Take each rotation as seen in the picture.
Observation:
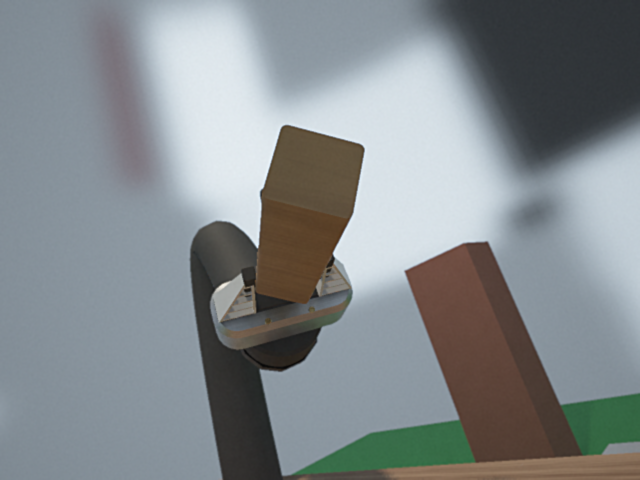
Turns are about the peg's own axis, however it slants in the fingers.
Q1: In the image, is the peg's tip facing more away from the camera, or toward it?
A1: toward

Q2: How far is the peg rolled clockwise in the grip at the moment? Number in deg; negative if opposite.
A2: 28
